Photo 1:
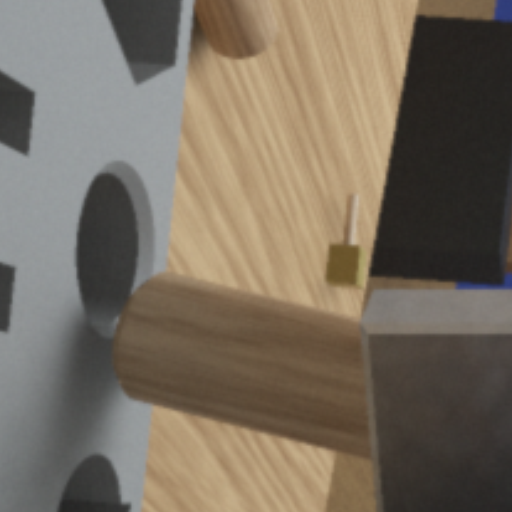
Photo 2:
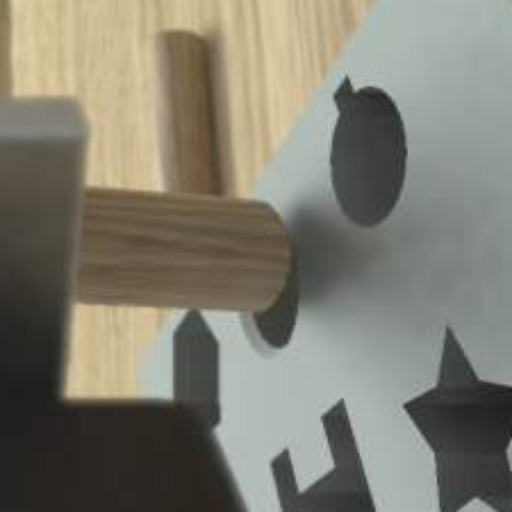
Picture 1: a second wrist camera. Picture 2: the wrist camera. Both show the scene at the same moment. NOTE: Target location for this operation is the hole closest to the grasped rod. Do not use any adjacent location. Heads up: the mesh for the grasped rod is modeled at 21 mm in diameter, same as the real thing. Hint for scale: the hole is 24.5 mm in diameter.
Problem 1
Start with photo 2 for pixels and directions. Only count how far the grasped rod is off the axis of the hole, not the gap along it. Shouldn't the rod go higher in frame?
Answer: No
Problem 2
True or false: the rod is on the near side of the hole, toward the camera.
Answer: True
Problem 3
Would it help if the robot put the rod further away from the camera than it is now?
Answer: Yes
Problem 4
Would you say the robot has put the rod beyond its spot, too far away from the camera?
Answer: No
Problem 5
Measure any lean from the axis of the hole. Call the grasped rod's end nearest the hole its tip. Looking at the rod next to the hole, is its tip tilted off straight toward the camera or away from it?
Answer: Its tip is tilted off away from the camera.
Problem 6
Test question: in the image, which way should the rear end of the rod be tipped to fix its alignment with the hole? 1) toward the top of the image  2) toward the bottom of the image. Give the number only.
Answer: 2
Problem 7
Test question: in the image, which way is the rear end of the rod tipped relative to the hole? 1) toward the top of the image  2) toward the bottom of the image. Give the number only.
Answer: 1
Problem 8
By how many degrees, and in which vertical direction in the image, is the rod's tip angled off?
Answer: 2.2° down
